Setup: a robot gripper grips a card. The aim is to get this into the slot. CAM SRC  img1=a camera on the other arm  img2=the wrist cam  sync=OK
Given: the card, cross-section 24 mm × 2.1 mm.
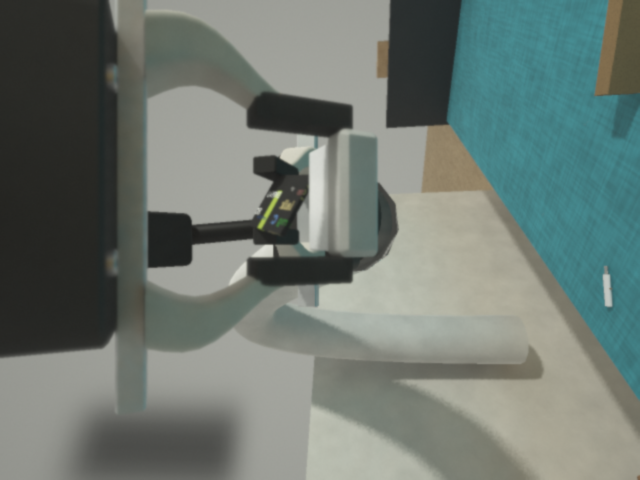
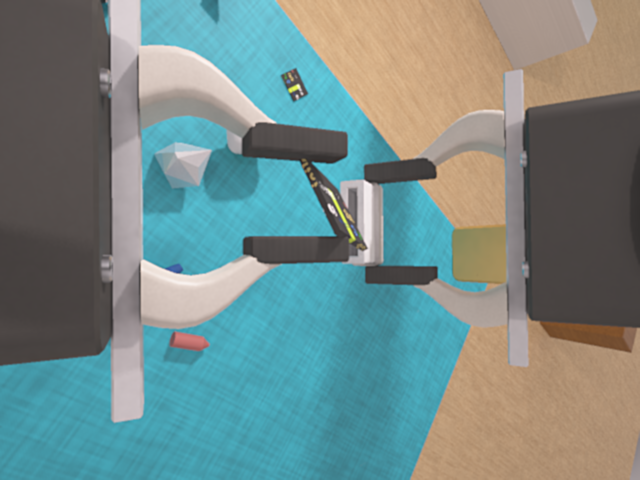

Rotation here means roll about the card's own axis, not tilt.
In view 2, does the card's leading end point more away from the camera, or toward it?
away
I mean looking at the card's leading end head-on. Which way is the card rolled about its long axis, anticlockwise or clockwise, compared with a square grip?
clockwise
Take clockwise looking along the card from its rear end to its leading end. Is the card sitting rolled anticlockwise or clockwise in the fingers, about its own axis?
anticlockwise
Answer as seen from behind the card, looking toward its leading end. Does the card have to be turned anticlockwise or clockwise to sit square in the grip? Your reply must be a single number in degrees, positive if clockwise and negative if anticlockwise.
28
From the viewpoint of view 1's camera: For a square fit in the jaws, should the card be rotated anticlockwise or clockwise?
anticlockwise
